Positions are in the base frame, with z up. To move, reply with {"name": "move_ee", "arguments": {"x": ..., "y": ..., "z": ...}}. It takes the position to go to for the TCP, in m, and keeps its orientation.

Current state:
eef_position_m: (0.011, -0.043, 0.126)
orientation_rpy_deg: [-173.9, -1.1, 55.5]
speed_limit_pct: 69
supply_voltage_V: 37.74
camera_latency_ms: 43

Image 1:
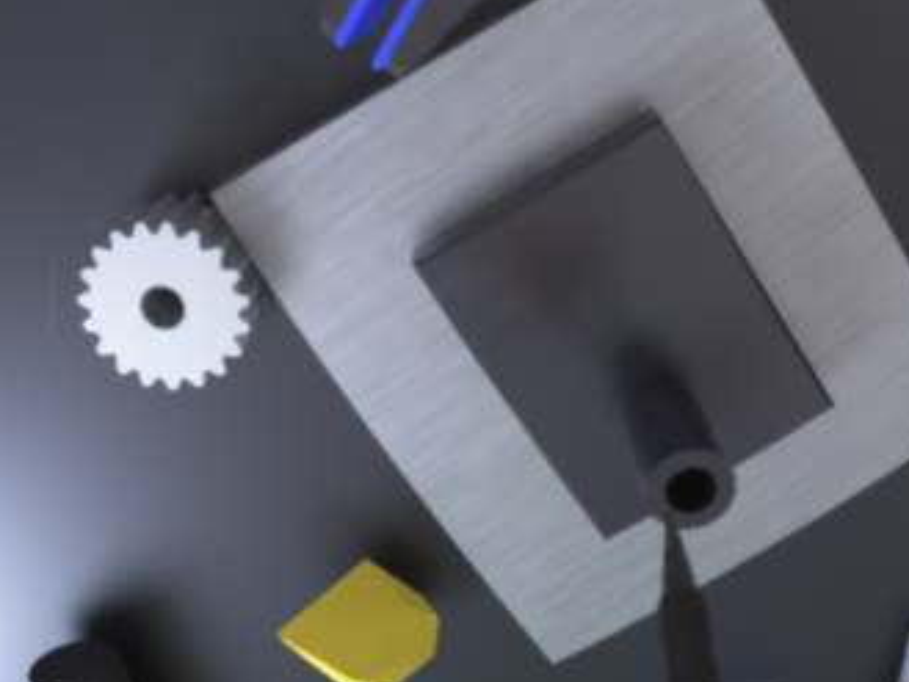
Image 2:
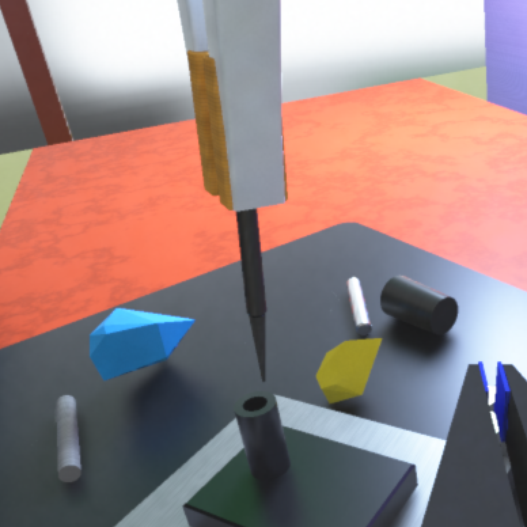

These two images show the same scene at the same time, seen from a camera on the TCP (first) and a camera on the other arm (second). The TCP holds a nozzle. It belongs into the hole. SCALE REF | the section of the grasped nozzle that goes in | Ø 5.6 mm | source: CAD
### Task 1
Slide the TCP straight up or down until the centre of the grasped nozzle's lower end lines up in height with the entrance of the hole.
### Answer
{"name": "move_ee", "arguments": {"x": 0.011, "y": -0.043, "z": 0.118}}

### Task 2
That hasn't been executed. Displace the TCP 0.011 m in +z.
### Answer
{"name": "move_ee", "arguments": {"x": 0.011, "y": -0.043, "z": 0.137}}
